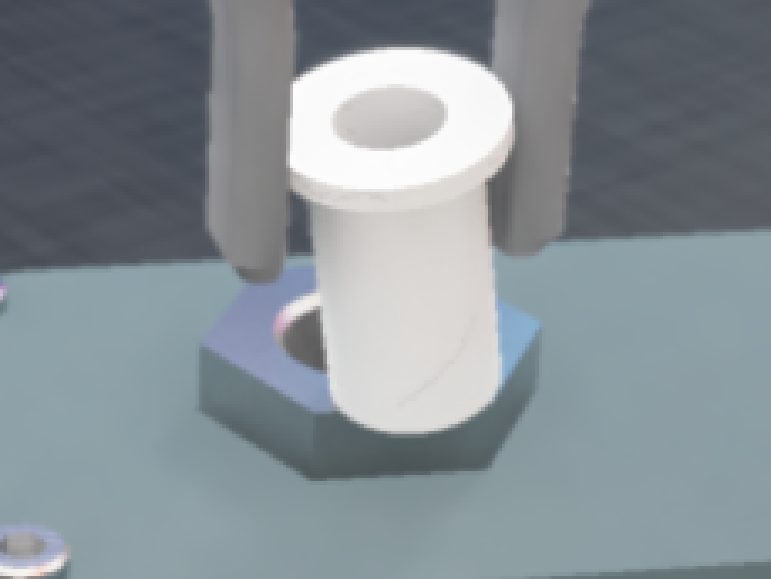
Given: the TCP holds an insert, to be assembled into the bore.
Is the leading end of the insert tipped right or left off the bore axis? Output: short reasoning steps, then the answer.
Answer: Leading end at [415, 378]
20 mm back along its center line: [393, 157]
If it were straight, that would be at [429, 133]
The difference has a component of 35.0 px left
At about 14.12 px/mm, that's 35.0 / 14.12 = 2.5 mm
Its top leans asin(2.5 / 20) = 7° that way, so its leading end points right
So: right

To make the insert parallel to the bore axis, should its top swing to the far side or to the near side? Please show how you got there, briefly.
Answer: If it were straight, the insert would be seen about 61° from end-on
It's seen about 52° from end-on
Its top leans 61 - 52 = 9° to the near side, so its leading end points to the far side
So: far side

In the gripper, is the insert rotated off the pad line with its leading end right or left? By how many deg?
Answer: right, 10°

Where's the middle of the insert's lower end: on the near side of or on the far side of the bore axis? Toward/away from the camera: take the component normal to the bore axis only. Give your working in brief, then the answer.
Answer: Leading end at [415, 378], bore at [372, 332]
Gap along the axis ≈ 1.5 mm
Pushed straight in, it lands at [414, 395]
Its miss has a component of 60.7 px to the near side
Scale that way ≈ 6.36 px/mm
Offset = 60.7 / 6.36 = 9.5 mm
So: near side
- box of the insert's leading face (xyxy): [330, 326, 499, 432]
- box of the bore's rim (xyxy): [283, 291, 461, 376]
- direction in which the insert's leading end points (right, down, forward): [0.11, 0.78, 0.61]
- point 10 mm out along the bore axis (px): [378, 216]
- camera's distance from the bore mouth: 26.5 cm
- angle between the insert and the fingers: 11°
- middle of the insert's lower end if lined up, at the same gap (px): [373, 316]
